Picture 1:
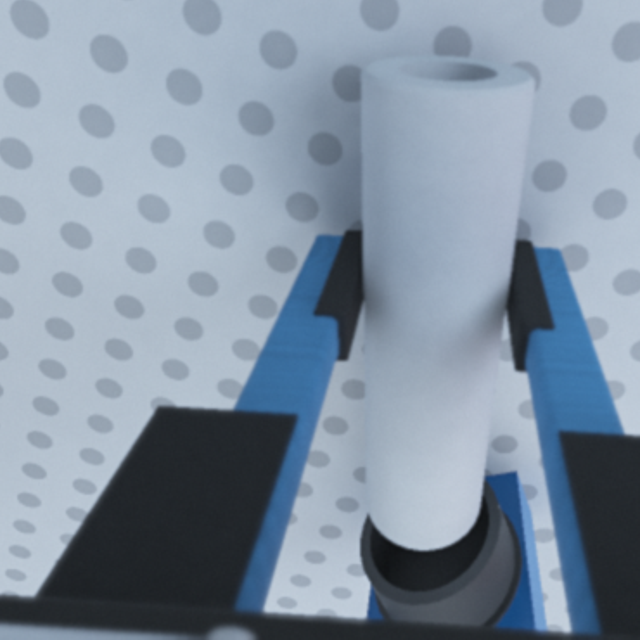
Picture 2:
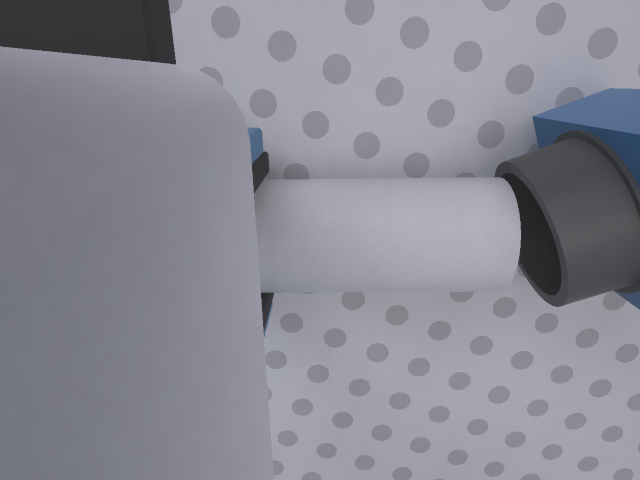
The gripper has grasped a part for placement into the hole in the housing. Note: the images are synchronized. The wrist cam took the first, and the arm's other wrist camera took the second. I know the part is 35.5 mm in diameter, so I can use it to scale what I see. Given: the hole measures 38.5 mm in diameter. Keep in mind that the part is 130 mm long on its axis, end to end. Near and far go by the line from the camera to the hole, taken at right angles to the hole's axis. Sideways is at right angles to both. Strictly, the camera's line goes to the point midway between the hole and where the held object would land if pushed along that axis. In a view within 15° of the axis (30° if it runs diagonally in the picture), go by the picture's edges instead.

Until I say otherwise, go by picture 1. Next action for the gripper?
Swing the part's tail end 18° left and 8° away from the camera, pivoting on its leading end. Move the part 2.6 mm left and 5.2 mm toward the camera. Then slide it straight in.

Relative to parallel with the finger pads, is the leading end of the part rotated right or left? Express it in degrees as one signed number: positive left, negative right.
0
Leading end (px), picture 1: [423, 493]
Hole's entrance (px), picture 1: [428, 525]
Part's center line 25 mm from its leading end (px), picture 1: [426, 436]
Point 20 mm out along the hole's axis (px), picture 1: [408, 483]
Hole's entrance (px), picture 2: [526, 233]
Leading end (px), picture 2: [496, 234]
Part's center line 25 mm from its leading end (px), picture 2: [415, 235]
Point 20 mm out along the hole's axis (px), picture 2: [460, 255]
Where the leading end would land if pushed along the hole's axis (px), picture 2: [518, 227]
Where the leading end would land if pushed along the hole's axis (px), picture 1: [430, 508]
